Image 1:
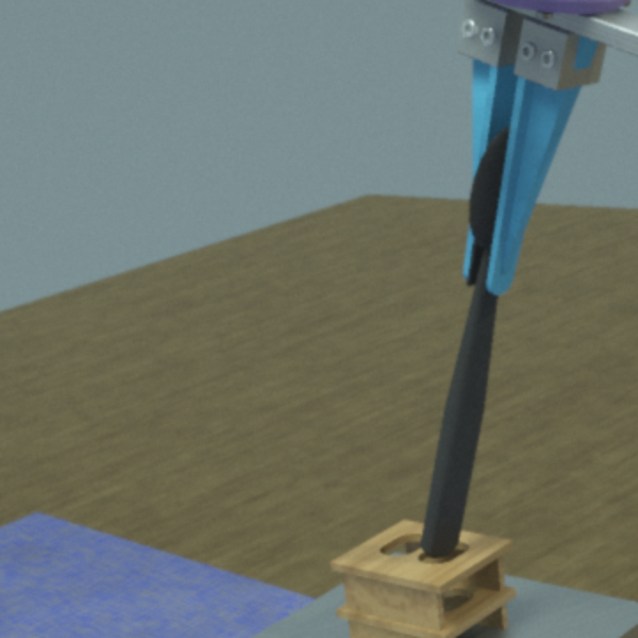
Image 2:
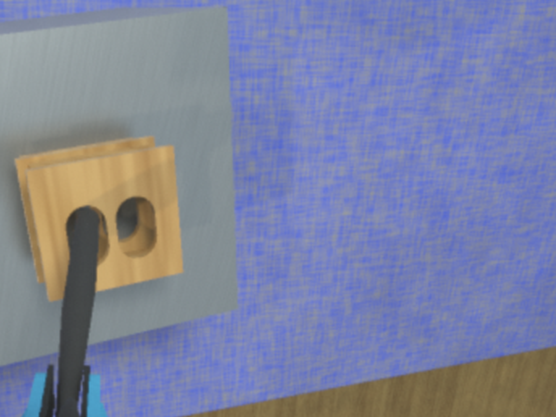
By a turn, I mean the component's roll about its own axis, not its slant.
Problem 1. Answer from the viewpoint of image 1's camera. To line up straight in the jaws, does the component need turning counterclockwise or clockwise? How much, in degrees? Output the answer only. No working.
9.0° counterclockwise
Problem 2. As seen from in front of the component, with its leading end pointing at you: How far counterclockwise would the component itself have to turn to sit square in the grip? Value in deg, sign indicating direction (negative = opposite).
-9.0
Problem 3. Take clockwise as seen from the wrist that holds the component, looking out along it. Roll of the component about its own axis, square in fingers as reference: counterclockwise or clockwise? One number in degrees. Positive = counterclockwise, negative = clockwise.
-9.0
